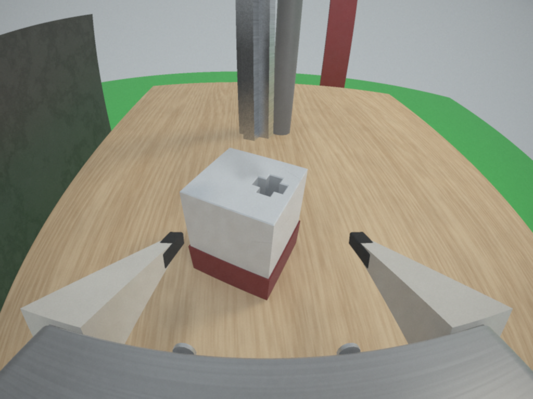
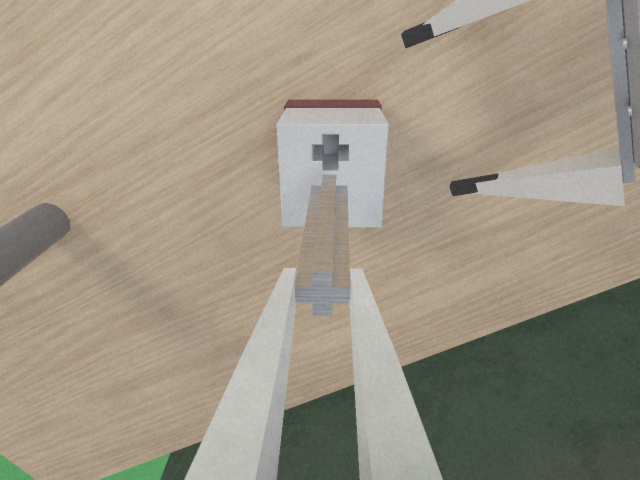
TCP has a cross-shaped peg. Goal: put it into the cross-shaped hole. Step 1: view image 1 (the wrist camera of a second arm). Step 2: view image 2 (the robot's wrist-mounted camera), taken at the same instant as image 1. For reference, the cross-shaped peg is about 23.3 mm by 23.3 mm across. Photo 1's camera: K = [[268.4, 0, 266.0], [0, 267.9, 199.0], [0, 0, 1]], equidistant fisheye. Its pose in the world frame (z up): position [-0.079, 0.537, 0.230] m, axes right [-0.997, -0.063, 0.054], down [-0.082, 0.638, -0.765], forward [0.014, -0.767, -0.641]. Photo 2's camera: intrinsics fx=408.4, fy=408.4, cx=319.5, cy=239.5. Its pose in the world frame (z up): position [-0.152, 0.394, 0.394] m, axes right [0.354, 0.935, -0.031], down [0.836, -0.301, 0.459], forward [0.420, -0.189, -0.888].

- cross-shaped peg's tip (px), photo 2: (329, 191)

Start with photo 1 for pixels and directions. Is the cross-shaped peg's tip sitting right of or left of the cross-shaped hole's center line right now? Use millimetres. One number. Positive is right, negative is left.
-12.7

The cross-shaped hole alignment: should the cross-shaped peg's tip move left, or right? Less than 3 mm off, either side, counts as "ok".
right

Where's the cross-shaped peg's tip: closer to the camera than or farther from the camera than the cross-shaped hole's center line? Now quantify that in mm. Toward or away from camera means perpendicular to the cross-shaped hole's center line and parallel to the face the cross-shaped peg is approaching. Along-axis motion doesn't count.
farther, 5.7 mm

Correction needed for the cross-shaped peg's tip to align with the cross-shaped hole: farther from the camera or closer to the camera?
closer
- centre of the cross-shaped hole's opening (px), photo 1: (269, 184)
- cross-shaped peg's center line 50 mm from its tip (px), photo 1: (255, 66)
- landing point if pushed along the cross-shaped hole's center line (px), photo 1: (254, 179)

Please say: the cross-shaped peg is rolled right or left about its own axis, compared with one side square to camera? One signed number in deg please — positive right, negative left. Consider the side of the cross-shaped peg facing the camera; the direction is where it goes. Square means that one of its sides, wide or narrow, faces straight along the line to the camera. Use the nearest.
-26
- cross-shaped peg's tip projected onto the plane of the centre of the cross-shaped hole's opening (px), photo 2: (330, 171)
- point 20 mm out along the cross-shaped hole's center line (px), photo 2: (330, 161)
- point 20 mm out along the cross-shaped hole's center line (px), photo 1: (271, 163)
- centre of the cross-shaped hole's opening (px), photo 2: (330, 153)

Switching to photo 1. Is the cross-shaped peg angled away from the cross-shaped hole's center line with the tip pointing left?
no

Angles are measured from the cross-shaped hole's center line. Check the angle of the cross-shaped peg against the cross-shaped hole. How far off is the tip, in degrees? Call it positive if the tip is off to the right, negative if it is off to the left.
+3°

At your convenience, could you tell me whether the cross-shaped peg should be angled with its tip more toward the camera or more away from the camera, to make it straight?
Away

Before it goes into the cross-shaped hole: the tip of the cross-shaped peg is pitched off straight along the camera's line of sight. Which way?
Toward the lens
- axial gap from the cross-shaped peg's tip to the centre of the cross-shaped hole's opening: 41.6 mm
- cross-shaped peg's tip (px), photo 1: (256, 133)
